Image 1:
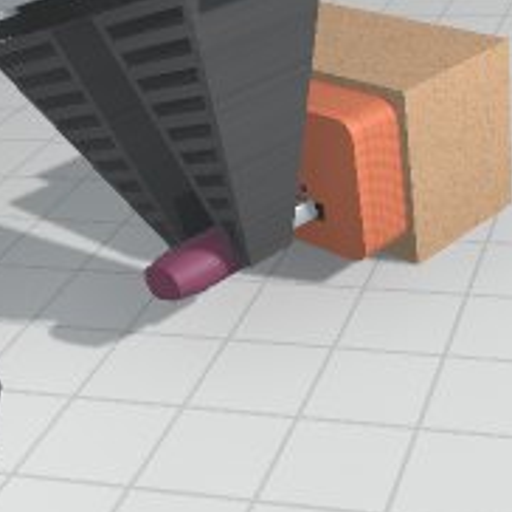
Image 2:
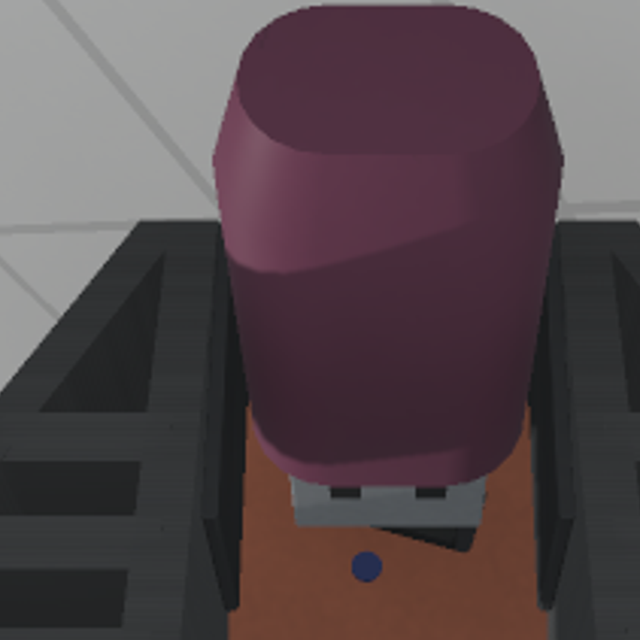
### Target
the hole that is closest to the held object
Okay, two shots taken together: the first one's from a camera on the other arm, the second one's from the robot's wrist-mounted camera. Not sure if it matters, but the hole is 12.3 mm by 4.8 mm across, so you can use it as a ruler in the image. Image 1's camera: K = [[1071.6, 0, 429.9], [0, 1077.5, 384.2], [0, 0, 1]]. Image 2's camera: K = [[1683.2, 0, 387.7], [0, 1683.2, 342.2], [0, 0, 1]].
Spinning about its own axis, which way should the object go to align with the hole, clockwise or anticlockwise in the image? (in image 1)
It should go clockwise.

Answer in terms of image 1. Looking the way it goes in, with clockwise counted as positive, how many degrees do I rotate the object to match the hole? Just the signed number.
+17

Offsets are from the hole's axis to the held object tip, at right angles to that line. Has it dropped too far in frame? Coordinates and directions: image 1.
No
